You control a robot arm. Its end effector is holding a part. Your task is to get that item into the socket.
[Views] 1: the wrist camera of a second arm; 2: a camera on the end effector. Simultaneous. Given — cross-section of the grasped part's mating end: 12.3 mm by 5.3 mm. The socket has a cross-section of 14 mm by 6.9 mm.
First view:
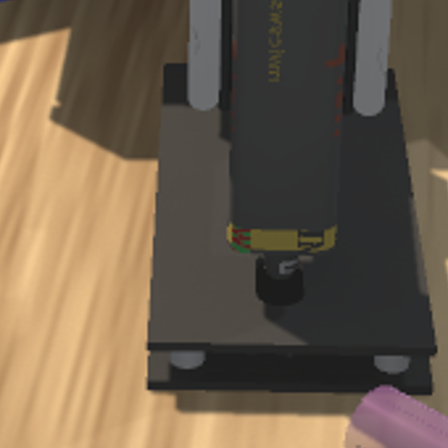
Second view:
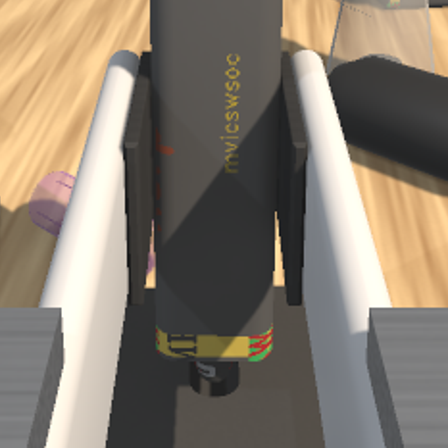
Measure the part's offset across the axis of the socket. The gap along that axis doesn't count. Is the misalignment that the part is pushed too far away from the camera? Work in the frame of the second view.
No
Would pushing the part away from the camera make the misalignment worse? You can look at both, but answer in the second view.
No
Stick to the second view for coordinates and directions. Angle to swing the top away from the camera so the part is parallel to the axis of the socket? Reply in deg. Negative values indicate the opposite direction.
0
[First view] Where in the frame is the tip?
(279,261)
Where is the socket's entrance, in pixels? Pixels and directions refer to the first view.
(279,278)
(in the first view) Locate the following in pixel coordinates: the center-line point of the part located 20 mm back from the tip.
(284,142)
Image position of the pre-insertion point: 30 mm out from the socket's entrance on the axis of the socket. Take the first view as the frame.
(287,96)
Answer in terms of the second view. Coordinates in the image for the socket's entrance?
(213,360)
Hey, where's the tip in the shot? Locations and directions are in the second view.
(213,357)
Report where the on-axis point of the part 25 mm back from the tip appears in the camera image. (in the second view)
(214,200)
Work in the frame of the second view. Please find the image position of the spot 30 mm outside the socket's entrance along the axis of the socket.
(213,171)
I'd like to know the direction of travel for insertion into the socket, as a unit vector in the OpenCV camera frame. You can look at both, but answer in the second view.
[0.00, 0.95, 0.31]
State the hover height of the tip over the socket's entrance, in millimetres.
1.8
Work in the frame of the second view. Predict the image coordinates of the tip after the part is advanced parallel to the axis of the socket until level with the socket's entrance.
(213,368)
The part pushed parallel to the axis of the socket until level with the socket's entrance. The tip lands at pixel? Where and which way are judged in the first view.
(279,272)
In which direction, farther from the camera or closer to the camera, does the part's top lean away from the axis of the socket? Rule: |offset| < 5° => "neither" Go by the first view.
neither
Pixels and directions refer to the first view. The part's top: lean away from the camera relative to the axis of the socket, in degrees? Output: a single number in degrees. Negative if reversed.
0
